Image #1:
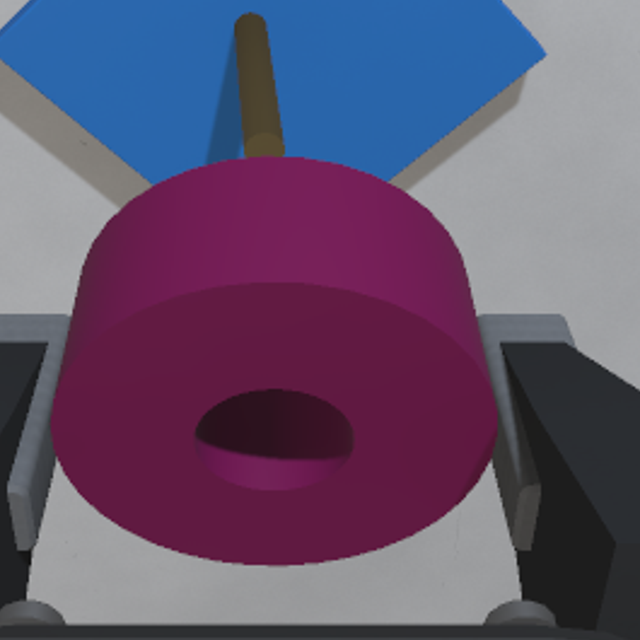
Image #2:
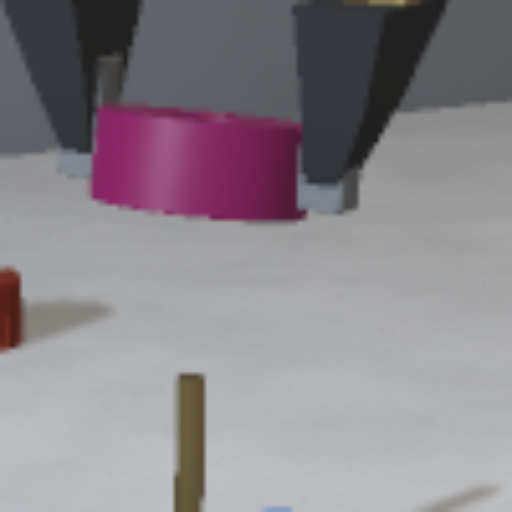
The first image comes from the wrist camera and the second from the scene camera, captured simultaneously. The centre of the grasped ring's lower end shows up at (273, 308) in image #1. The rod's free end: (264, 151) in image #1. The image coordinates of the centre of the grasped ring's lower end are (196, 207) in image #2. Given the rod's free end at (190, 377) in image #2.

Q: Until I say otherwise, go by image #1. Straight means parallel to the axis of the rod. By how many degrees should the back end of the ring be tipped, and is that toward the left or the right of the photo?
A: 4°, toward the right.

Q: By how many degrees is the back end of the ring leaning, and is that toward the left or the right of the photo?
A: 4°, toward the left.

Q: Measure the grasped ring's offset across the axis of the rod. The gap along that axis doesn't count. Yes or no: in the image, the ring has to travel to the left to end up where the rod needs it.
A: No

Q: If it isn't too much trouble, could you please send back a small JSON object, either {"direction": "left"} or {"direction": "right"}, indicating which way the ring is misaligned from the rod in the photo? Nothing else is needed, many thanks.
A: {"direction": "left"}

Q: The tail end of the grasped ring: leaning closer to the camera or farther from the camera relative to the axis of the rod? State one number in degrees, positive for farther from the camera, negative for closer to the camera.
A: 7

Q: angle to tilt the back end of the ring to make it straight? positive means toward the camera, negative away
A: +7°
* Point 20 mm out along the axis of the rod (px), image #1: (272, 225)
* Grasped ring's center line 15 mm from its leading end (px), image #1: (274, 410)
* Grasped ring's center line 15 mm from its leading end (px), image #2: (205, 135)
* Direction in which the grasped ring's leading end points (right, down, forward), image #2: [-0.09, 0.97, 0.24]
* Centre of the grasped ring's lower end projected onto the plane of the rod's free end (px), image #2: (194, 377)
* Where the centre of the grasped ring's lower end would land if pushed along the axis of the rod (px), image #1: (257, 151)
